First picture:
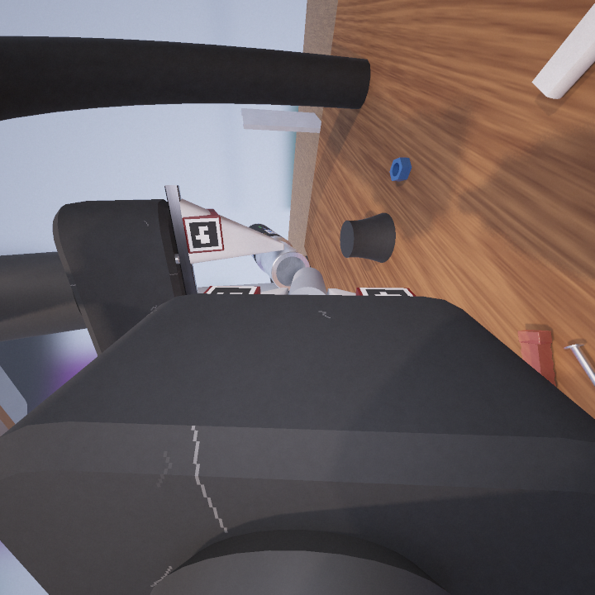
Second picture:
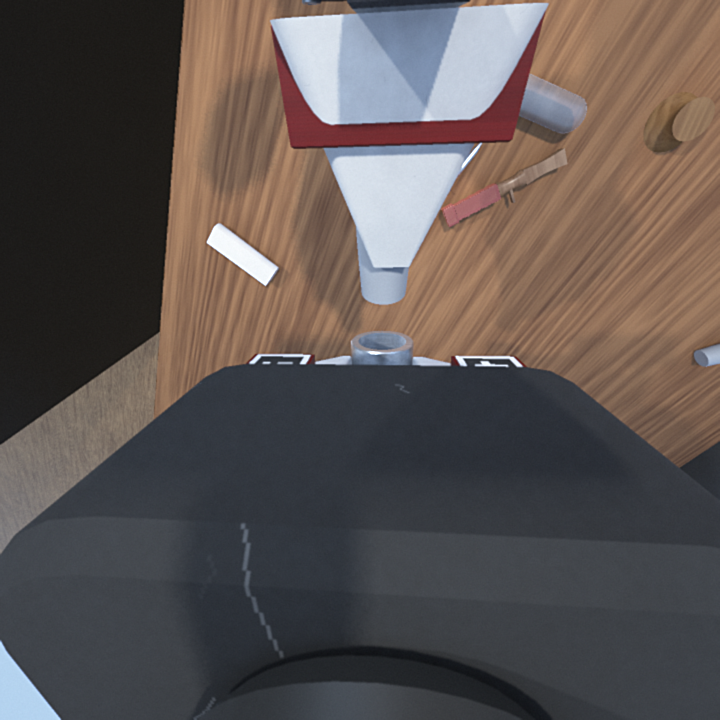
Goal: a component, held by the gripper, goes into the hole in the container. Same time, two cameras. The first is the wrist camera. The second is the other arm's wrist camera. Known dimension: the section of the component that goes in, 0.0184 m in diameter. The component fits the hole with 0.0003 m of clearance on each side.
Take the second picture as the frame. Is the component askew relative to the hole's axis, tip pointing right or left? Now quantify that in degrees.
0°

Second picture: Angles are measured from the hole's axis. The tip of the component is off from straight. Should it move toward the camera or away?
toward

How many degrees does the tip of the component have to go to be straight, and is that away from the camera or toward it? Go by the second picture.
21°, toward the camera

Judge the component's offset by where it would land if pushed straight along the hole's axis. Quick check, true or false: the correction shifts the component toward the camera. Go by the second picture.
True

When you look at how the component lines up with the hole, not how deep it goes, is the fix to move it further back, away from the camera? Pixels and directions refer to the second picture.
No

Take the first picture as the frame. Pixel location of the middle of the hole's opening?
(291, 271)

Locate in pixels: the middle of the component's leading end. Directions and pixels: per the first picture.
(308, 281)

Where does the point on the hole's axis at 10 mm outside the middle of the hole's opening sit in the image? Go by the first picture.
(296, 276)

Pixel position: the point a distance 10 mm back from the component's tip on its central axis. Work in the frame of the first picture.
(307, 288)

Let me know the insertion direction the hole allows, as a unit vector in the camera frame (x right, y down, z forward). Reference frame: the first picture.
[-0.32, -0.38, 0.87]

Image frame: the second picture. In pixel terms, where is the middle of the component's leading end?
(383, 291)

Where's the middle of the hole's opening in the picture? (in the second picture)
(382, 340)

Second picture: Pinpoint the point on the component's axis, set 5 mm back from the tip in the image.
(383, 280)

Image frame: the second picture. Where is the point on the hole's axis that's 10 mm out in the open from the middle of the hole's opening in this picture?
(382, 316)

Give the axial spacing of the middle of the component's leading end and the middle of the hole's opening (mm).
19

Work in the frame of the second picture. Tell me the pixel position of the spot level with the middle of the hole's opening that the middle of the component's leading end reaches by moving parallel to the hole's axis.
(383, 337)

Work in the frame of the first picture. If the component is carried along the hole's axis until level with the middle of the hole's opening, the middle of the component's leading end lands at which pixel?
(297, 271)
